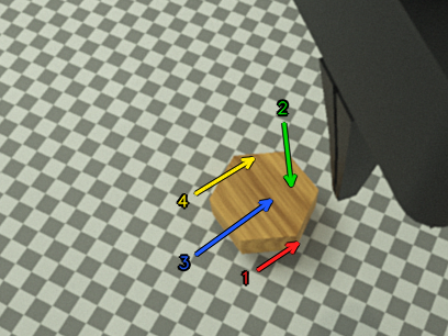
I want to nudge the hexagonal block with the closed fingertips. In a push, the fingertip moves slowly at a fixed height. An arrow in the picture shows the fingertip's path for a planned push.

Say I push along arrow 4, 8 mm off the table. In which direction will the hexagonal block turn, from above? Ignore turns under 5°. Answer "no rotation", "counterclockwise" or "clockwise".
clockwise

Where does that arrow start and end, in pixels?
From (196, 193) to (252, 159)
